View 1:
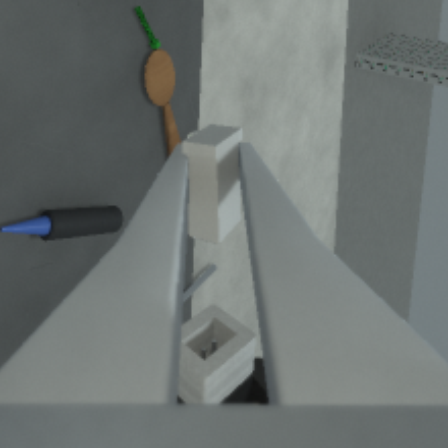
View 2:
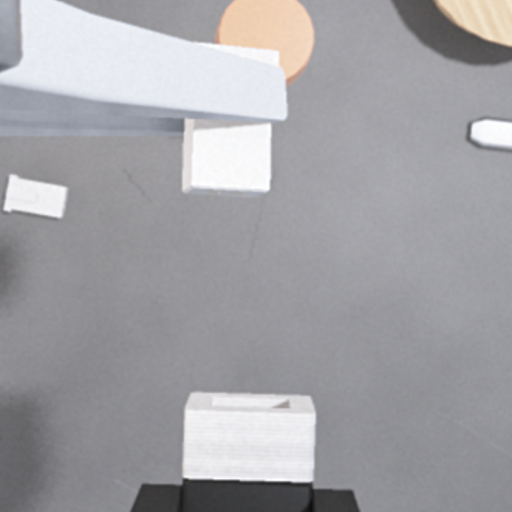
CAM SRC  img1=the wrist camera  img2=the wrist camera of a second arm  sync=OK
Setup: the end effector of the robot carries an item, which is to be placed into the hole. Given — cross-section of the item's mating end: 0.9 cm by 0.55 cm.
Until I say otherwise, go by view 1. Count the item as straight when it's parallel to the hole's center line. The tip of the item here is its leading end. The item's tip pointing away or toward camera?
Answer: toward
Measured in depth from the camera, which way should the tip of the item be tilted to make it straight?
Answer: Away from the camera
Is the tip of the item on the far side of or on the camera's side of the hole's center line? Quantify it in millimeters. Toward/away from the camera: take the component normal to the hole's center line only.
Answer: Camera's side, 5 mm
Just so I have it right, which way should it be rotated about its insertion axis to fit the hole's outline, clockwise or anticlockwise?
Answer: Clockwise
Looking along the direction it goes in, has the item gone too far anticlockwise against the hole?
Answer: Yes
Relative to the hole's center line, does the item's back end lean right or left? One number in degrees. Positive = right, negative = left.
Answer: -5
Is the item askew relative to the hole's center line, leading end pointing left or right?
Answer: Right
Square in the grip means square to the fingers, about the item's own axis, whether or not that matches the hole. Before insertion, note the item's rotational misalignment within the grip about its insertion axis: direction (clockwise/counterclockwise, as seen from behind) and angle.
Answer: Clockwise, 26°
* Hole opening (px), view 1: (209, 337)
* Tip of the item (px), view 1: (215, 229)
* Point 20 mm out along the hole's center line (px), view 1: (216, 238)
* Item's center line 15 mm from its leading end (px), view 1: (213, 143)
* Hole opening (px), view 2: (250, 402)
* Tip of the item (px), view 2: (225, 192)
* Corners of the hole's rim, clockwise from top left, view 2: (212, 396), (289, 399), (290, 408), (210, 406)
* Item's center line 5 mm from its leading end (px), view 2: (226, 150)
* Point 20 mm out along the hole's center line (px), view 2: (256, 233)
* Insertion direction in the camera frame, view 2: [-0.04, 1.00, -0.01]
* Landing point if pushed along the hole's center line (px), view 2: (217, 405)
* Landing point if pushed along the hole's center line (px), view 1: (206, 357)
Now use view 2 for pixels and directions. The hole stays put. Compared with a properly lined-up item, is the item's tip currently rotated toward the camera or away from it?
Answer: The tip is rotated 6° toward the camera.
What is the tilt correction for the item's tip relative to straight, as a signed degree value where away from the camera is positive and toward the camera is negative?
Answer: +6°
